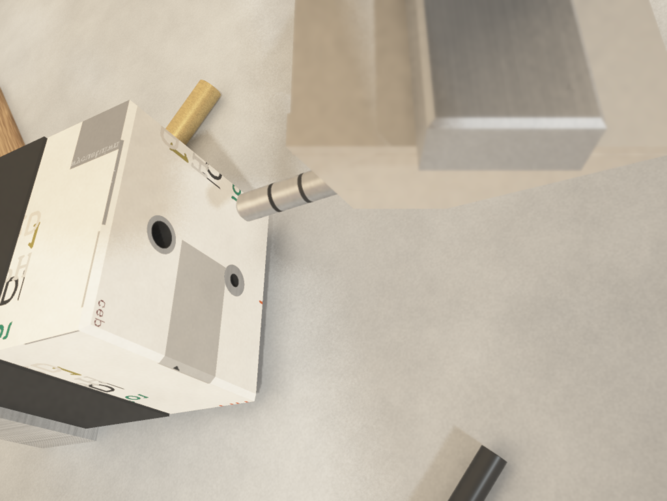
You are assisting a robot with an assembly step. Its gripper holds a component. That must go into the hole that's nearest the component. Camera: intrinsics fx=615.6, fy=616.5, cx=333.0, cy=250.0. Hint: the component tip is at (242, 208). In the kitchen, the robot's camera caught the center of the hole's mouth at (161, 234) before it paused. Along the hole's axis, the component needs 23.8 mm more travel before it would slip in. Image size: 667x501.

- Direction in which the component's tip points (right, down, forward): [-0.87, 0.23, 0.44]
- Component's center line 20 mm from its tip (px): (319, 183)
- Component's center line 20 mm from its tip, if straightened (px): (319, 183)
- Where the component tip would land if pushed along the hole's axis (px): (161, 234)
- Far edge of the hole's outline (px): (170, 231)
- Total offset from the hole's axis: 0.1 mm
